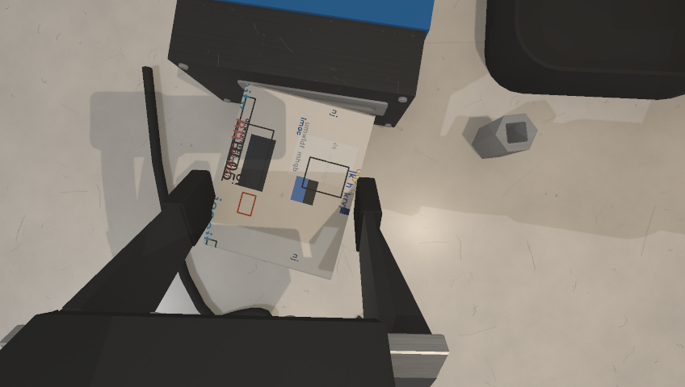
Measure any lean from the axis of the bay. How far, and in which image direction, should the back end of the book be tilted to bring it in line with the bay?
6.0° to the right

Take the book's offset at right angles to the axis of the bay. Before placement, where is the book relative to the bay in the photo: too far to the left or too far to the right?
It's too far to the left.

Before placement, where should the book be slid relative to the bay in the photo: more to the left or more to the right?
It should be slid more to the right.

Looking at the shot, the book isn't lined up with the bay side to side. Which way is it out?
Left

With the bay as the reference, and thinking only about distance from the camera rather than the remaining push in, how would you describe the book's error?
Closer to the camera than the target

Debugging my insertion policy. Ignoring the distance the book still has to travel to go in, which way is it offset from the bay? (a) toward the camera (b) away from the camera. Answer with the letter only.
a

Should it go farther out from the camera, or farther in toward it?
Farther out from the camera, 15.5 mm.
